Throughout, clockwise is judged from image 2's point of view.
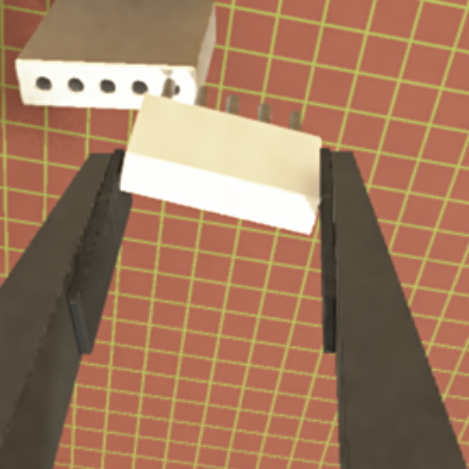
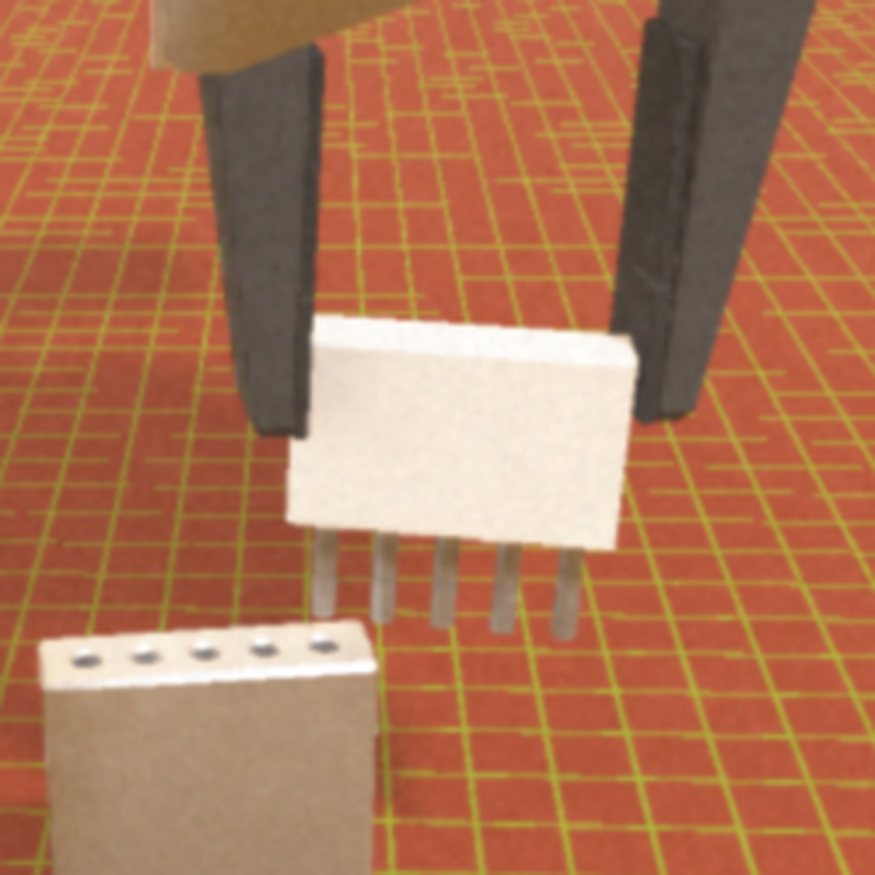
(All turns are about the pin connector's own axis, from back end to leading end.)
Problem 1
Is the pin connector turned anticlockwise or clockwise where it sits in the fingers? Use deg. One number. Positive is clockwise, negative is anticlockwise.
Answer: 17

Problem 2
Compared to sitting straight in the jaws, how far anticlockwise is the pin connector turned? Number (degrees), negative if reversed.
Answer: -17

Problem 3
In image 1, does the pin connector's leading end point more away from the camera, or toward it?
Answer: away

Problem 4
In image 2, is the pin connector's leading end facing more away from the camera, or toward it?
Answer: away
